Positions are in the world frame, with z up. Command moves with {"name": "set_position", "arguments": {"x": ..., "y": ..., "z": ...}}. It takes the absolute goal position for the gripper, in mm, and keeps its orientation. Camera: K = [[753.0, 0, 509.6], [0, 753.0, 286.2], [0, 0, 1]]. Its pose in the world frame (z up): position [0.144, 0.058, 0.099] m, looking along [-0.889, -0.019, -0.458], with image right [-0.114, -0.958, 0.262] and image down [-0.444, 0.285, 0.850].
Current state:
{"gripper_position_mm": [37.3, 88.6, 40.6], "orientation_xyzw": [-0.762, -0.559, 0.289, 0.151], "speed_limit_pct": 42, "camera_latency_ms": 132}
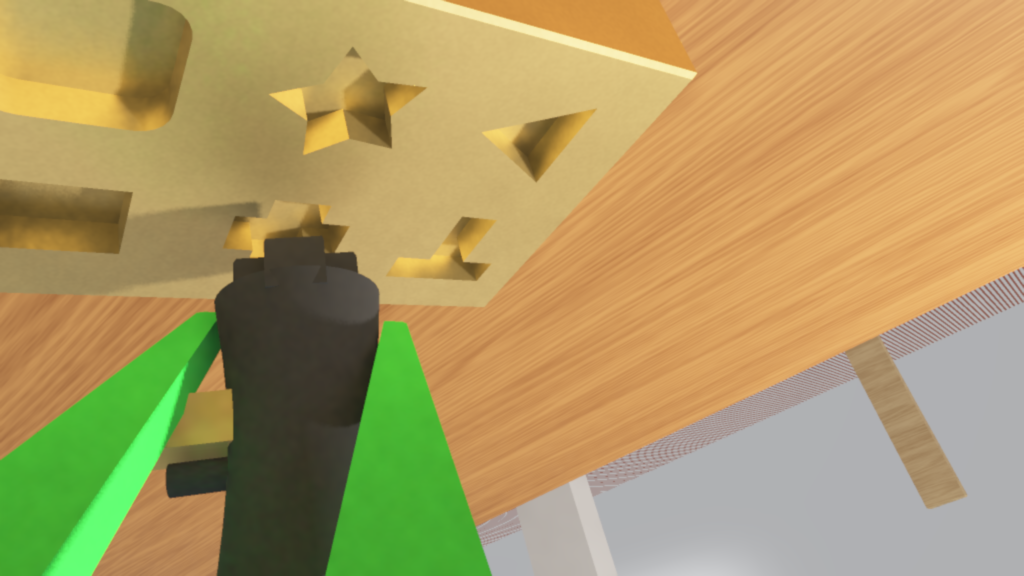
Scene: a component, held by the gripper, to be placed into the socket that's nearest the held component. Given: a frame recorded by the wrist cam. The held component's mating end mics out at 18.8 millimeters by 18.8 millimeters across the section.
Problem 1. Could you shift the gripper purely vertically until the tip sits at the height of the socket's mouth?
{"name": "set_position", "arguments": {"x": 37.3, "y": 88.6, "z": 32.5}}
